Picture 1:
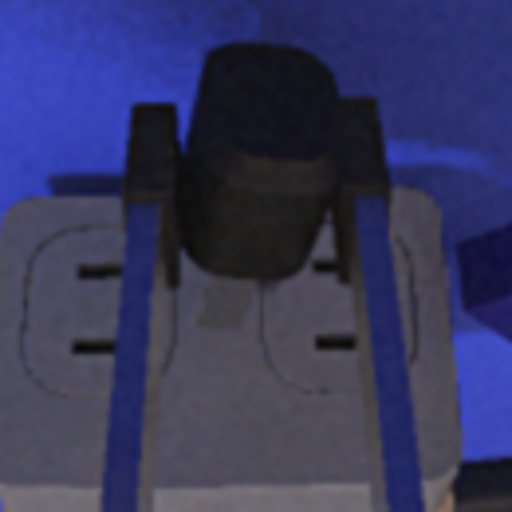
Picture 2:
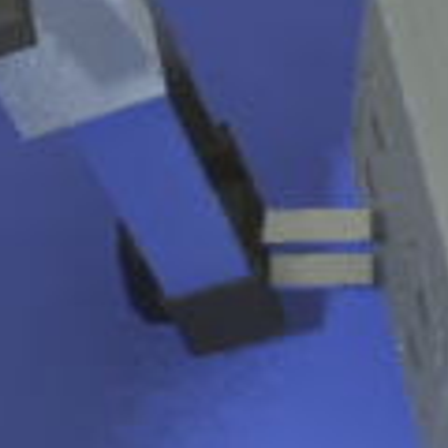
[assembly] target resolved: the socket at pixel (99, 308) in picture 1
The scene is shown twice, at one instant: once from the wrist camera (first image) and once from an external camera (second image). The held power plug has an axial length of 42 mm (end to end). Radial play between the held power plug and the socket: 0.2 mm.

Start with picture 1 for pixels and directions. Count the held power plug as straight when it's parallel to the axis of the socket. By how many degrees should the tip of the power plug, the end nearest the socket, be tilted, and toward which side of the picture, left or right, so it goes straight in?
13° to the right

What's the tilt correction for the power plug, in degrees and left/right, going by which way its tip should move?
13° right

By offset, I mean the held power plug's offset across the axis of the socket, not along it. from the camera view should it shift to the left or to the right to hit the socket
to the left

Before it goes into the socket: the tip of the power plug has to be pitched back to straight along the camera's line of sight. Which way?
Away from the lens

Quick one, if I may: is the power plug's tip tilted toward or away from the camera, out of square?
Toward

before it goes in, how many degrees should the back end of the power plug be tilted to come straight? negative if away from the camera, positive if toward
+5°
